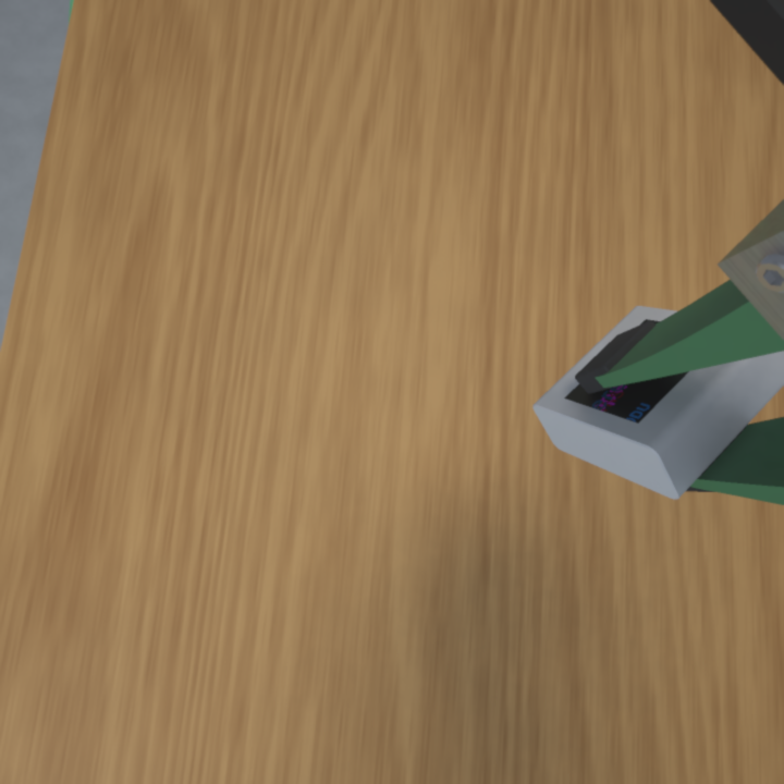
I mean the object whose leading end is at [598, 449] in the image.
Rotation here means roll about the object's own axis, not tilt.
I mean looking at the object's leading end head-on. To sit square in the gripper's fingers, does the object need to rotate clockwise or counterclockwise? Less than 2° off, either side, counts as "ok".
counterclockwise

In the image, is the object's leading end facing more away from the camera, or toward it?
toward
